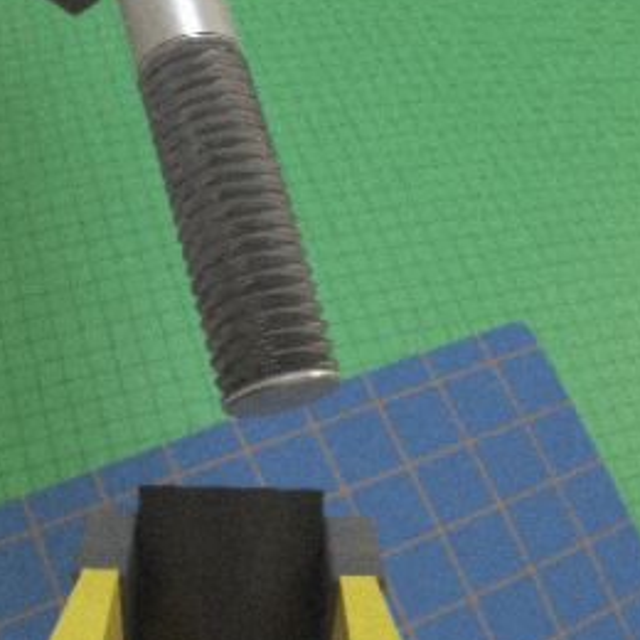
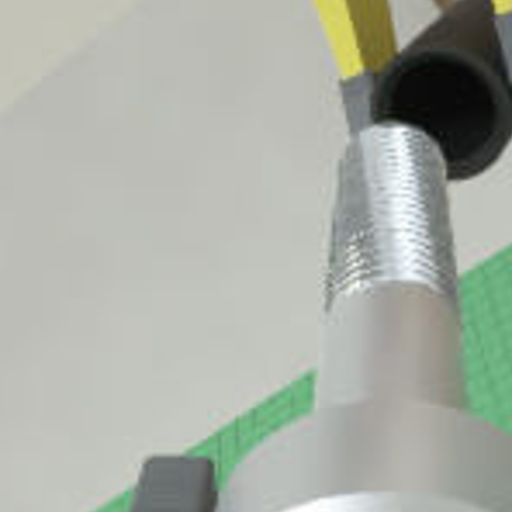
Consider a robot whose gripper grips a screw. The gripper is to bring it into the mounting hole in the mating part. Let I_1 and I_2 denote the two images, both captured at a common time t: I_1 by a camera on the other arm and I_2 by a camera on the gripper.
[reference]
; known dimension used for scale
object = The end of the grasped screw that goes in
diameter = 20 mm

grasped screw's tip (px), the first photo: (283, 399)
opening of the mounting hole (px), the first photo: (231, 487)
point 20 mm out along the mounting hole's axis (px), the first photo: (234, 354)
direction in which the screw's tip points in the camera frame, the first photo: [0.24, 0.97, -0.11]
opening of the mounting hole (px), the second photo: (439, 114)
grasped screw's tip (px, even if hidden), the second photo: (392, 171)
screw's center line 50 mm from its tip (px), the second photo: (391, 297)
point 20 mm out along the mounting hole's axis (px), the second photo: (410, 149)
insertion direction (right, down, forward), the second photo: [0.31, -0.56, 0.77]
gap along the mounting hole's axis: 13.8 mm
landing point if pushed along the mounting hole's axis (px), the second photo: (413, 145)
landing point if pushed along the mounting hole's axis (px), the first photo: (281, 488)

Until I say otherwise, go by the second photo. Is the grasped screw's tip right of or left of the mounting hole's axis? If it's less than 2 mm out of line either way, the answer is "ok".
left

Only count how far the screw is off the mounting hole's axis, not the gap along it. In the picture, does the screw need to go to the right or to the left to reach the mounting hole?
It needs to go to the right.

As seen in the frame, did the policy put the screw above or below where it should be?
Below

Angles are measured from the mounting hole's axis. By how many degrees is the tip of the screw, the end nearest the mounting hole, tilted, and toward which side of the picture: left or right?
17° to the left
